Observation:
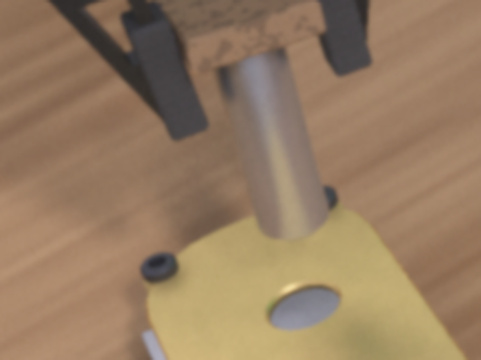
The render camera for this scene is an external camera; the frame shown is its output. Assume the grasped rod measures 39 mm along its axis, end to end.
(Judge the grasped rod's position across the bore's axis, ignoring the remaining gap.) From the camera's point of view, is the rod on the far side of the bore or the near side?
The far side

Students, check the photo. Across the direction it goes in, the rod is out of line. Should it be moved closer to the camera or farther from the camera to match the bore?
Closer

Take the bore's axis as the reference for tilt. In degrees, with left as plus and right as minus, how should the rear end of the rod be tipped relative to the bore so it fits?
+4°

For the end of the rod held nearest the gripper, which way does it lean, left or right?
right

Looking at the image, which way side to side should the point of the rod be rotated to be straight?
Right

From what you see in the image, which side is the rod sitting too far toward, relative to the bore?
The right

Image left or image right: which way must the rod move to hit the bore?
Image left

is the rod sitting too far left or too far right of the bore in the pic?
too far right
